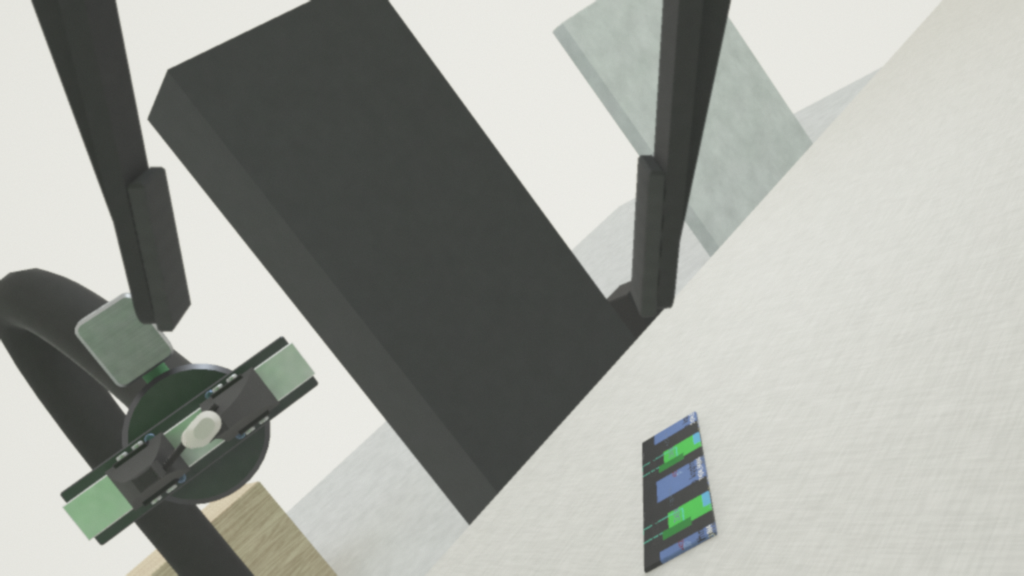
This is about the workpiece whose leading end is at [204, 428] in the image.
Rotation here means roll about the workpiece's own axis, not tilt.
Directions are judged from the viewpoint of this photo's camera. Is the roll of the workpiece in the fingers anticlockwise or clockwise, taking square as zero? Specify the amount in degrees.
16 degrees anticlockwise

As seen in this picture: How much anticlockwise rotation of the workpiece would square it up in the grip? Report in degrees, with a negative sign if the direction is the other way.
-16
